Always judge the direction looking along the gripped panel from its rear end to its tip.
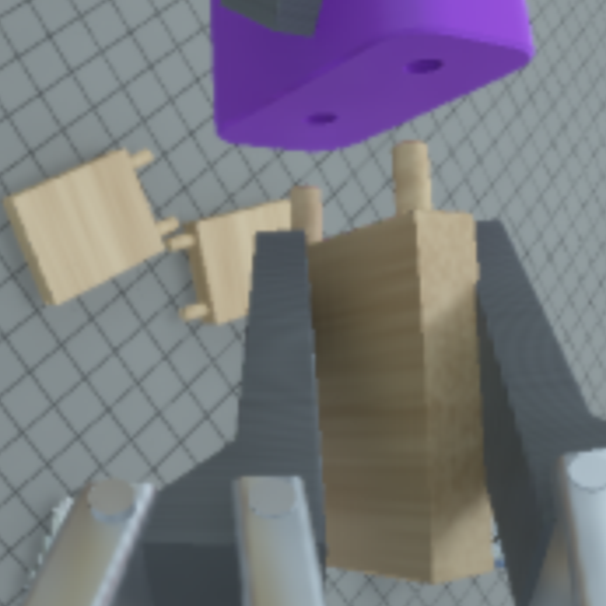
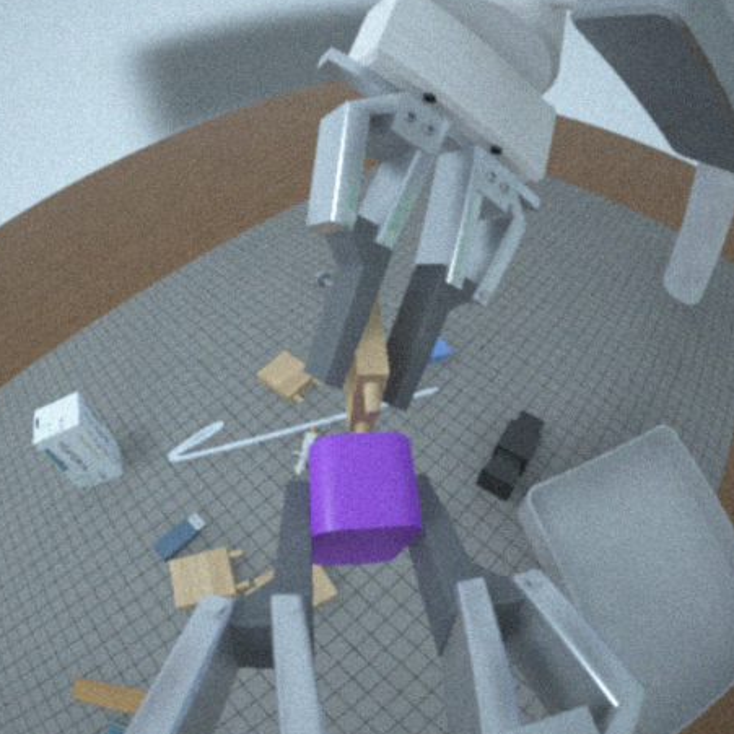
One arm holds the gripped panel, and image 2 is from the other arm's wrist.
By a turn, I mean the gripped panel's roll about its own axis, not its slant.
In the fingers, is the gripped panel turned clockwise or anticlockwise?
clockwise

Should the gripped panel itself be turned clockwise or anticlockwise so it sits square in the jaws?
anticlockwise
